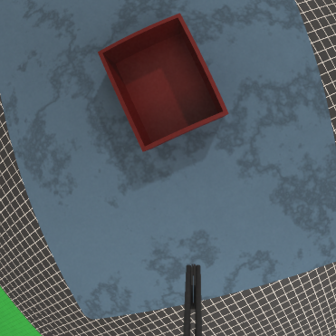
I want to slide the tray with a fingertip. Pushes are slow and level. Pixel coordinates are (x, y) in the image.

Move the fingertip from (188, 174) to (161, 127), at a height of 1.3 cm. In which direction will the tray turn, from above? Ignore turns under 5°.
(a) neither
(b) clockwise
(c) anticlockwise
b
